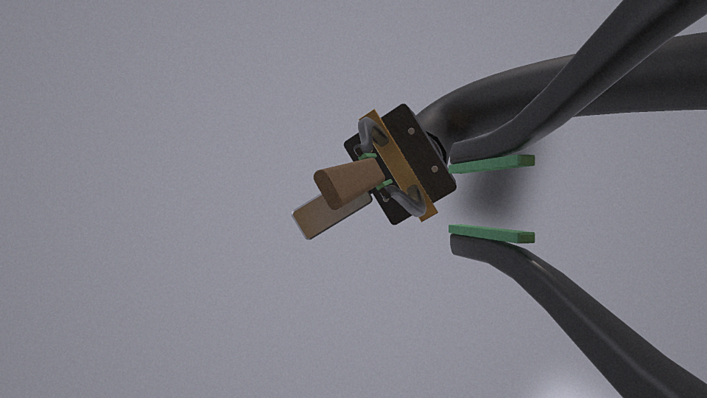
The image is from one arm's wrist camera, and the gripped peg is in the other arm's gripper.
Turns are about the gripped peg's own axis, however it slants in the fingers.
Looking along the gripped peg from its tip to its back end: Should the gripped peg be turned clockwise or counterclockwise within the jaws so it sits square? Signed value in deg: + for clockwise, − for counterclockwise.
-2
